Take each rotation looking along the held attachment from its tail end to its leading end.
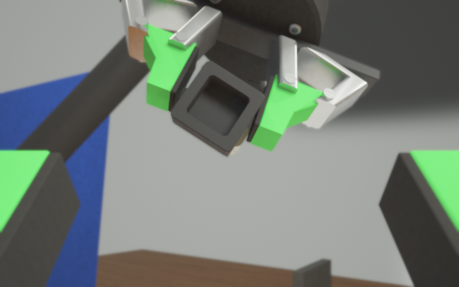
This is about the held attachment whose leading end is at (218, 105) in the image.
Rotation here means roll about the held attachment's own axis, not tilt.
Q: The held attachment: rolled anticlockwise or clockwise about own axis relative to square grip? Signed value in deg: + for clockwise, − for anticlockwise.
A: -11.9
